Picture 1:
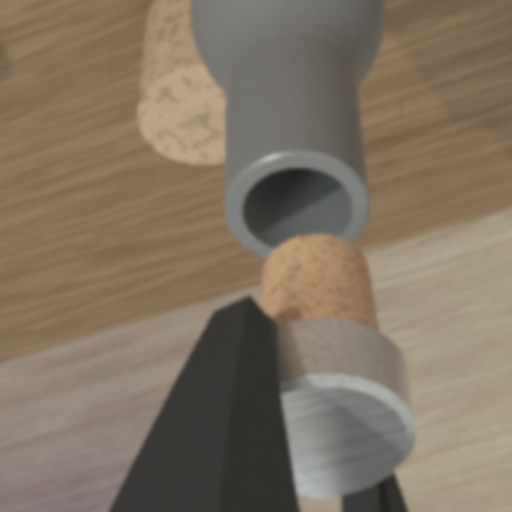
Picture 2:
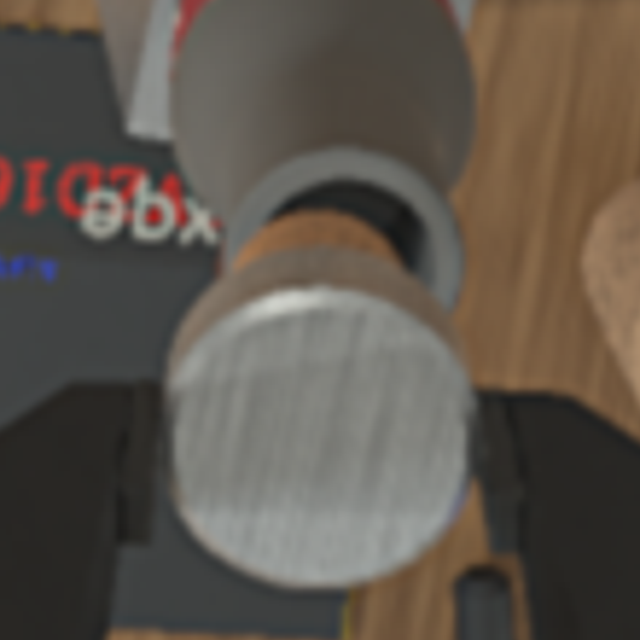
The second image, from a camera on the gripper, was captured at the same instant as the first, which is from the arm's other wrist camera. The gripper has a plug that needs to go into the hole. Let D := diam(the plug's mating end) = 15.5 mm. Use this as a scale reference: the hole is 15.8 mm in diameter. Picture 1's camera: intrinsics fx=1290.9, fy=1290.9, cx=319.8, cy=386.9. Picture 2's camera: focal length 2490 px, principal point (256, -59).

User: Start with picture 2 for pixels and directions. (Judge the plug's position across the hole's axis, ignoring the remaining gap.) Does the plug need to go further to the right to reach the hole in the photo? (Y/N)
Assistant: Y

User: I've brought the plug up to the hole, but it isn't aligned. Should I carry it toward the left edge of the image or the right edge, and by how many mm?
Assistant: The right edge, 2.6 mm

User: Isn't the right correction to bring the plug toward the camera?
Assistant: No

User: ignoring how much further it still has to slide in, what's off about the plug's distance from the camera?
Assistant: it's too close
